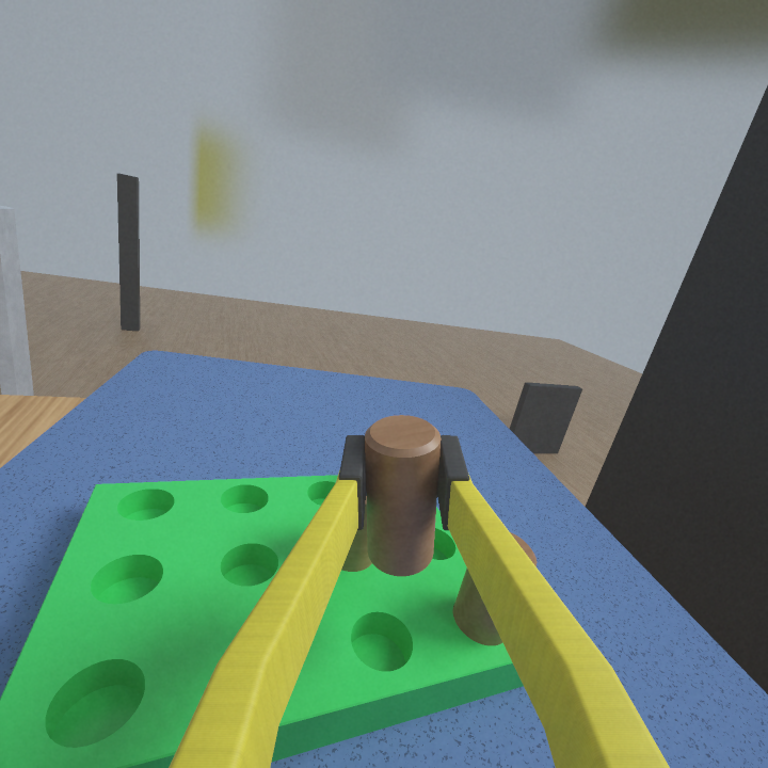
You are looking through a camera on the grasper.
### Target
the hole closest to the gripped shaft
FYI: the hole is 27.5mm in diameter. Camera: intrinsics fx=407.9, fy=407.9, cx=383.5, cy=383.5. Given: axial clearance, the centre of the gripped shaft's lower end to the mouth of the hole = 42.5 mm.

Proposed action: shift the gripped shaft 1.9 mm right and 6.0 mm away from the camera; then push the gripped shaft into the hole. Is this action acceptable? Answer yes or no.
No. That move goes the wrong way. Swing the gripped shaft's upper end 10° right and 7° away from the camera, pivoting on its tip. Shift the gripped shaft 1.9 mm right and 6.0 mm toward the camera. Then guide it straight in.
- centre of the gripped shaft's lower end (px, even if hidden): (400, 552)
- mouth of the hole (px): (382, 639)
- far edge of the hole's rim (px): (388, 613)
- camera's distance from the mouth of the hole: 21.0 cm
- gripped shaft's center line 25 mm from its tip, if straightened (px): (413, 502)
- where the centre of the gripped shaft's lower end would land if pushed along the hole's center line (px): (381, 626)
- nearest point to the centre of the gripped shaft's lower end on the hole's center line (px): (402, 564)
